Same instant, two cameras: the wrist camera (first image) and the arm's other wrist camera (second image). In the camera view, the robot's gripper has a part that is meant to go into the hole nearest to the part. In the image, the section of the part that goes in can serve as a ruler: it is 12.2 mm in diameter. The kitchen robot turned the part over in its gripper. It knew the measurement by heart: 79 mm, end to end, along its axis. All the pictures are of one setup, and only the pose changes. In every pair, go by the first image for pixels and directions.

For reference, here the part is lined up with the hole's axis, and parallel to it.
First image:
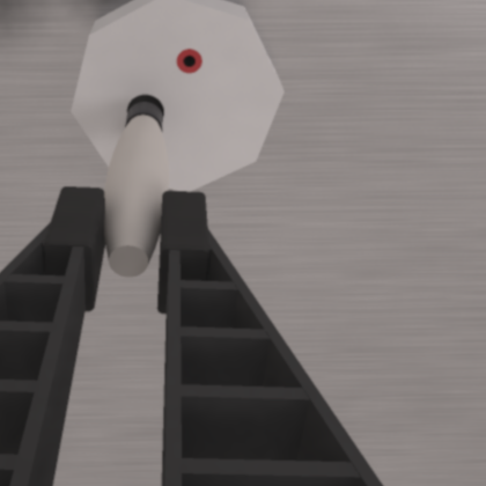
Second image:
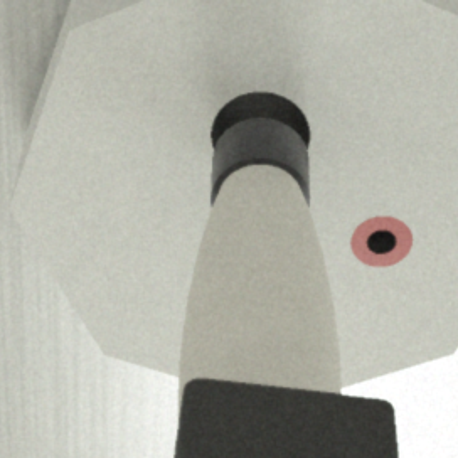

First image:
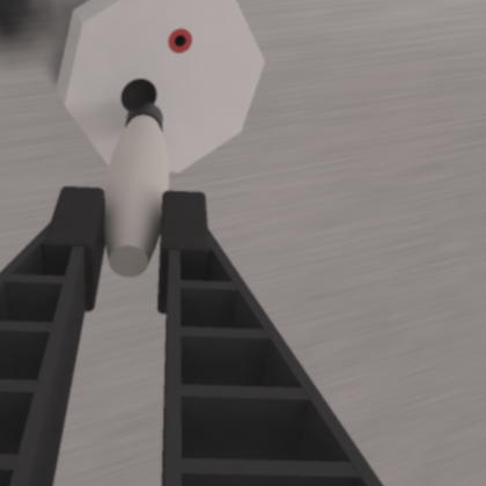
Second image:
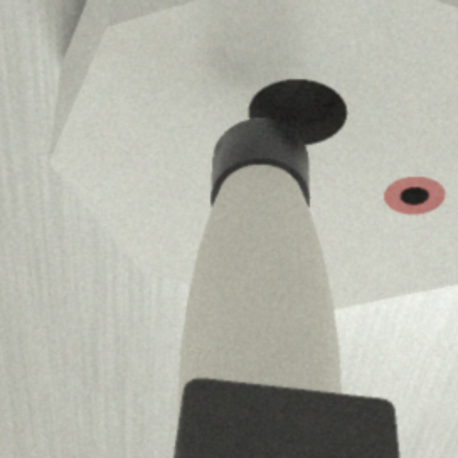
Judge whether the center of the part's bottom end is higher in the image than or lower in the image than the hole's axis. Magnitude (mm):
Lower, 4.6 mm

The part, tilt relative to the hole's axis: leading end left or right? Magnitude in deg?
Right, 18°

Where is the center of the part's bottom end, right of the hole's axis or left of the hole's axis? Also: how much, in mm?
Left, 0.3 mm
